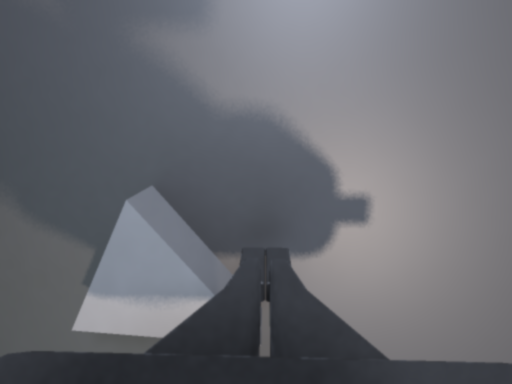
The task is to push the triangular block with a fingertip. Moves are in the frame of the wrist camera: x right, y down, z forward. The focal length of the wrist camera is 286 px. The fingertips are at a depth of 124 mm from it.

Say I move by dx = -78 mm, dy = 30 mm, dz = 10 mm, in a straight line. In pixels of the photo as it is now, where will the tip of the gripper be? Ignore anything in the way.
(97, 315)

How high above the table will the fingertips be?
9 mm

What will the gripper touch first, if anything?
The triangular block

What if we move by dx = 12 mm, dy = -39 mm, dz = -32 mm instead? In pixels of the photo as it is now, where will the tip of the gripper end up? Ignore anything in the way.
(306, 155)

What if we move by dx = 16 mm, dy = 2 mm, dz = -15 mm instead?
(307, 269)

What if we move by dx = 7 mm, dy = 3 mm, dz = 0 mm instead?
(280, 262)

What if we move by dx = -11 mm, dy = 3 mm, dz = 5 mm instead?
(241, 259)
